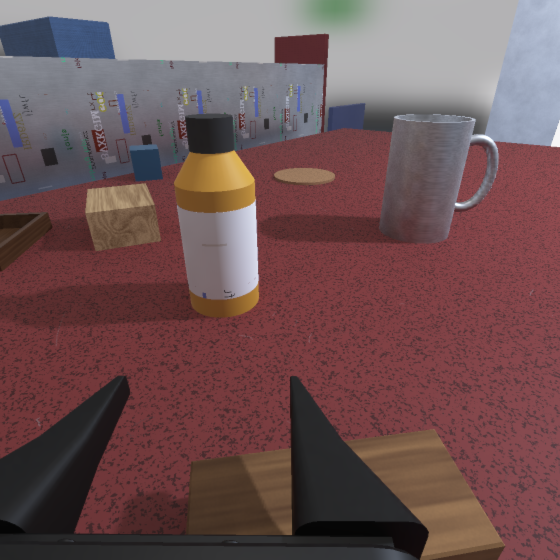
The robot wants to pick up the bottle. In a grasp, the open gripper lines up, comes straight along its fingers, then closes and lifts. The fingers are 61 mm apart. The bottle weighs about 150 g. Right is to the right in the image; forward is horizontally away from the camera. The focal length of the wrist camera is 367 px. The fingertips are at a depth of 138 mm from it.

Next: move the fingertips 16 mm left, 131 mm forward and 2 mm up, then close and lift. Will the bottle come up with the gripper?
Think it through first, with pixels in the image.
Open fingertips: (173, 241) and (262, 241)
Their height above the table: 49 mm
Way in: clear.
The fingers overlap it by 20 mm from their tips.
Width at the pads: 49 mm
Once gripped, the pads press on it about 15° from head-on.
Weight: about 150 g
Center of mass: (219, 231)
The pads can hold that.
Answer: Yes

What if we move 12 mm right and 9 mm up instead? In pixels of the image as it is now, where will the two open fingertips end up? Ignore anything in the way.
(156, 365) and (323, 366)

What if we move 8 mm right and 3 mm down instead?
(151, 390) and (311, 390)

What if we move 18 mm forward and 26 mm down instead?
(154, 396) and (288, 396)

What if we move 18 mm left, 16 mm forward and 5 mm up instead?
(96, 345) and (245, 345)

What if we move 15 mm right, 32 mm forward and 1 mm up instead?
(186, 330) and (321, 331)

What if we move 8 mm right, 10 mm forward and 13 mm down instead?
(162, 388) and (308, 389)

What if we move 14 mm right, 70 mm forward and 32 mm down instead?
(206, 335) and (310, 336)
